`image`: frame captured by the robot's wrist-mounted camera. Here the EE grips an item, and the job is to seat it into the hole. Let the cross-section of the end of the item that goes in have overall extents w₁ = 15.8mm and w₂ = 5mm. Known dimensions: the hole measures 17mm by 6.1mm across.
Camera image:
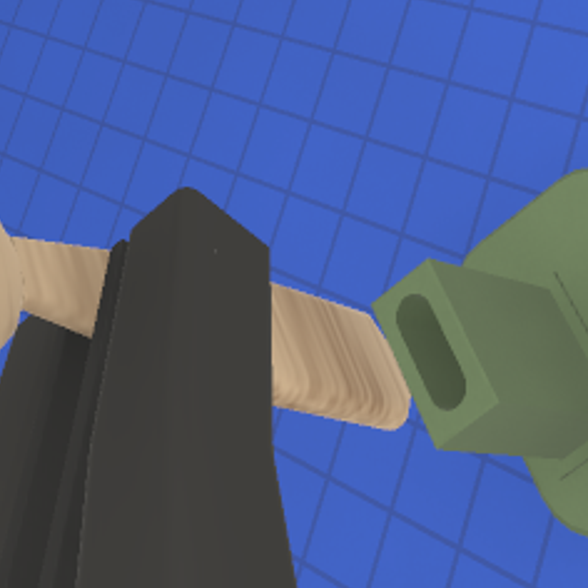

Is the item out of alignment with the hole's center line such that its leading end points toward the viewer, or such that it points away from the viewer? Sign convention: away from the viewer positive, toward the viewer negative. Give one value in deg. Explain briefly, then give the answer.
If it were straight, the item would be seen about 35° from end-on
It's seen about 31° from end-on
Its rear end leans 35 - 31 = 4° toward the viewer, so its leading end points away from the viewer
Answer: 4
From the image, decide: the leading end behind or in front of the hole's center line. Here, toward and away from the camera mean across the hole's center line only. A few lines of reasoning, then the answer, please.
Leading end at (390, 373), hole at (430, 350)
Gap along the axis ≈ 12.5 mm
Pushed straight in, it lands at (442, 381)
Its miss has a component of 15.7 px toward the viewer
Scale that way ≈ 6.12 px/mm
Offset = 15.7 / 6.12 = 2.6 mm
Answer: In front
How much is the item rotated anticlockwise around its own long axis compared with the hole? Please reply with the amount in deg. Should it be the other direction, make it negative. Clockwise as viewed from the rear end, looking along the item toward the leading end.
-1
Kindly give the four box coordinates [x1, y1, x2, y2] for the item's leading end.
[371, 339, 410, 409]
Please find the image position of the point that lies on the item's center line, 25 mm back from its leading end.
(282, 344)
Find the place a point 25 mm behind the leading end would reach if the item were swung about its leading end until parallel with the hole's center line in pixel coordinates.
(269, 356)
